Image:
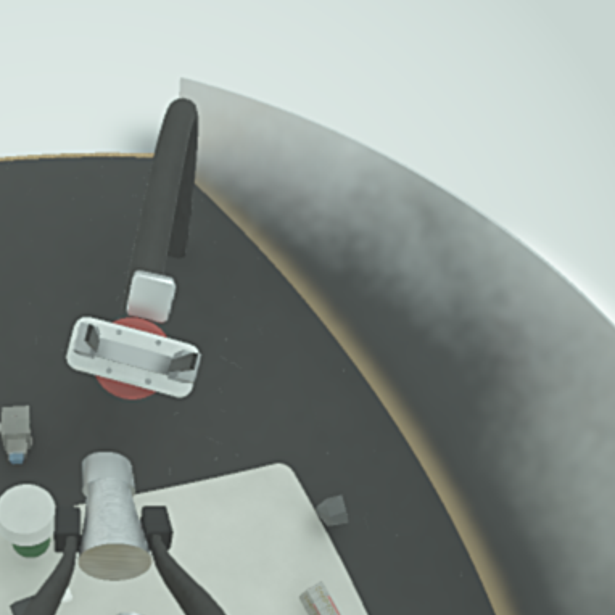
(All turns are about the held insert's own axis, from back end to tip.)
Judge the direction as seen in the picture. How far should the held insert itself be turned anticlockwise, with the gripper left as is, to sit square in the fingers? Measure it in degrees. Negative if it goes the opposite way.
5
